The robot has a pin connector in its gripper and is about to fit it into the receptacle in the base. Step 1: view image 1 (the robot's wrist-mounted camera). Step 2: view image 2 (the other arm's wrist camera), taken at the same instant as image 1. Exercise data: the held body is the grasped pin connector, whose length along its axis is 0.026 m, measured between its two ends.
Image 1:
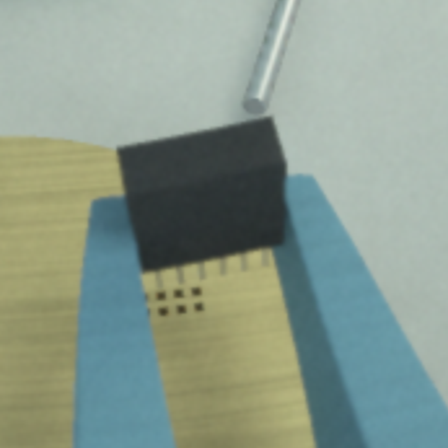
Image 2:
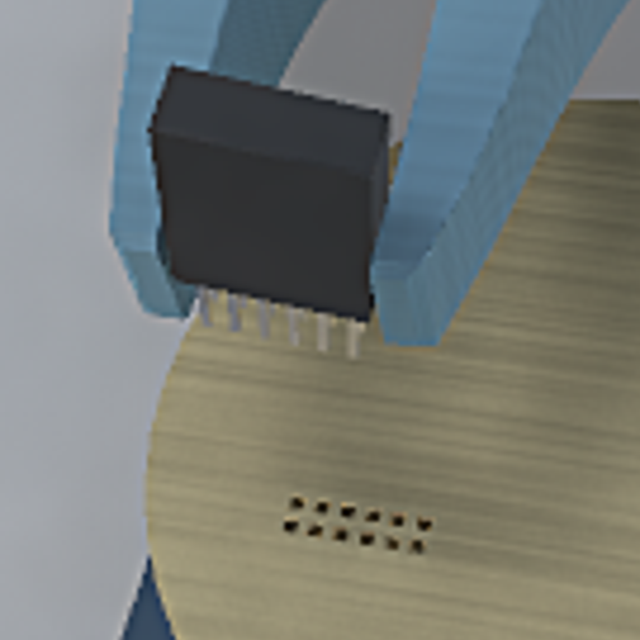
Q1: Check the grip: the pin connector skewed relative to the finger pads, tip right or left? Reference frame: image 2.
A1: left
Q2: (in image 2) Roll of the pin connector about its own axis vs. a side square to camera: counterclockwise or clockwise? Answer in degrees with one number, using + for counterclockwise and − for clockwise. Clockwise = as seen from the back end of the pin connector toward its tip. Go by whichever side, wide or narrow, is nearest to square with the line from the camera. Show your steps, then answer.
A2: Across its tip, its midline runs from [206, 309] to [361, 342]
Square to the camera, that would run from [204, 328] to [362, 323]
So it's rolled about 17° clockwise
=> -17
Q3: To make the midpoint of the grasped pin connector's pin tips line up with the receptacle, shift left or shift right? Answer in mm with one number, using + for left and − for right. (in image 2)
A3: -1.1
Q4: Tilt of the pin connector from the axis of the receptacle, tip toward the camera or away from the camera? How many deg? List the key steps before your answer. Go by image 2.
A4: If it were straight, the pin connector would be seen about 38° from end-on
It's seen about 34° from end-on
Its back end leans 38 - 34 = 4° toward the camera, so its tip points away from the camera
=> away, 4°
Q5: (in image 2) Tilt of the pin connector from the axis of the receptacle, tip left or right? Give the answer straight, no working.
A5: left
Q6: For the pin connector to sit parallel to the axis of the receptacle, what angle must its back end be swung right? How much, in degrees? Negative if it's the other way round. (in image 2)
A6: -8
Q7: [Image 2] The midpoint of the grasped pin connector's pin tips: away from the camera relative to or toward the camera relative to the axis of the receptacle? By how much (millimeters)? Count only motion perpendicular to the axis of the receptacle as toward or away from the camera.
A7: away, 7.3 mm
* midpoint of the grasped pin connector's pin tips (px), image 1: [210, 266]
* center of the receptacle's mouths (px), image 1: [153, 304]
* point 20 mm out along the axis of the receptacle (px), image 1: [164, 238]
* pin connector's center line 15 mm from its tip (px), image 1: [205, 207]
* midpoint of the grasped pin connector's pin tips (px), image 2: [283, 325]
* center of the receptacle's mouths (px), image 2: [356, 524]
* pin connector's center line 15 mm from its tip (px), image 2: [276, 214]
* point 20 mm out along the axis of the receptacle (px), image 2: [322, 407]
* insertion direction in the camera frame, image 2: [0.05, 0.40, 0.92]
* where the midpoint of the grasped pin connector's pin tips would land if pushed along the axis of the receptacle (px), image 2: [327, 465]
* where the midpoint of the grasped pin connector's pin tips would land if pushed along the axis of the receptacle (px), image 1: [191, 337]
